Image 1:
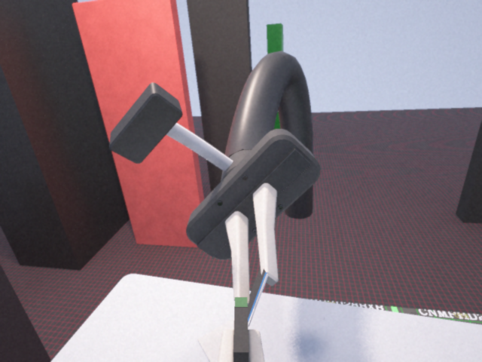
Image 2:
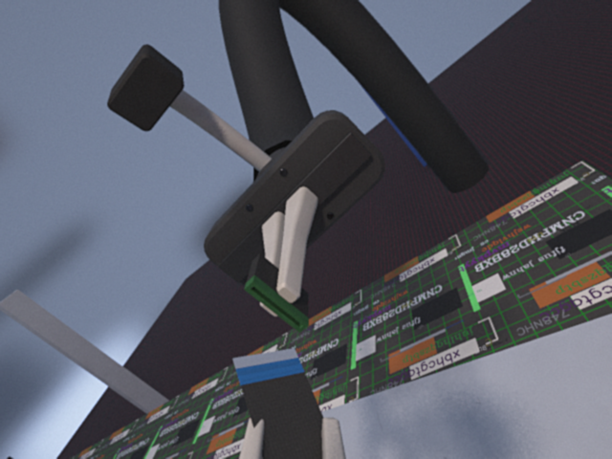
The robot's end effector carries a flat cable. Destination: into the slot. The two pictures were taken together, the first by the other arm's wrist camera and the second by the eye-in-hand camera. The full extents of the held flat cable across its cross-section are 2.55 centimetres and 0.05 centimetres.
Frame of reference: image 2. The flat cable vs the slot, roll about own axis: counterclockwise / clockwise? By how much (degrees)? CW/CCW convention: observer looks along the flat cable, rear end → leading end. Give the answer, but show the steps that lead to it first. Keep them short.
Across its leading end, its midline runs from (234, 358) to (293, 348)
Matched to the slot, that would run from (241, 350) to (286, 355)
So it's rolled about 22° counterclockwise
Final answer: 22 degrees counterclockwise
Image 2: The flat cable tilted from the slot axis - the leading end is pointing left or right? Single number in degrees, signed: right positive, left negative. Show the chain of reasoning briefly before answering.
Leading end at (265, 353)
30 mm back along its center line: (295, 436)
If it were straight, that would be at (254, 425)
The difference has a component of 43.3 px right
At about 3.26 px/mm, that's 43.3 / 3.26 = 13.3 mm
Its rear end leans asin(13.3 / 30) = 26° that way, so its leading end points left
Final answer: -26
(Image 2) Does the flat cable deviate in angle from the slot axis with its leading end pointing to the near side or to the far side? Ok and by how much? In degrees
20 degrees to the near side
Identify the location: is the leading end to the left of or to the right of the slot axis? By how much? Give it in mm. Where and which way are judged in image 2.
2.2 mm left
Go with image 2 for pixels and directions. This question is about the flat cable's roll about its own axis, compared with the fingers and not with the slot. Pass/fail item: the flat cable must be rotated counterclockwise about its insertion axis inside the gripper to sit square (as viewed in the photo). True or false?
True
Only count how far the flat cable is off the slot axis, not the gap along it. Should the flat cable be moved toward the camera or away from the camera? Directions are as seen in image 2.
toward the camera
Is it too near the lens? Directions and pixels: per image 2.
No
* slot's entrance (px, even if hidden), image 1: (241, 323)
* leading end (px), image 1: (258, 300)
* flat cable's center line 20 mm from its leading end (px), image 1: (256, 291)
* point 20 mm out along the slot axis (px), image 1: (241, 289)
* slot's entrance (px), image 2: (277, 308)
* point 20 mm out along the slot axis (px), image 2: (273, 341)
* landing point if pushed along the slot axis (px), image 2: (269, 325)
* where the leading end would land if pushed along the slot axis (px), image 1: (260, 329)
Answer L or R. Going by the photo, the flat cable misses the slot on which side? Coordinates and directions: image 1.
R
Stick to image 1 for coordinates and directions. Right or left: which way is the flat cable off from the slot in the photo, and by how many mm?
Right, 8.4 mm
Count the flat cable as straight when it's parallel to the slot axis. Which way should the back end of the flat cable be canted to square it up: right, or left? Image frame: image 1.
It should be canted right.
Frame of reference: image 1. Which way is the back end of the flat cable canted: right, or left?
It's canted left.
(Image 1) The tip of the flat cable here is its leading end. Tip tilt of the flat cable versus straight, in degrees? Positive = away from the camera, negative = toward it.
-33°
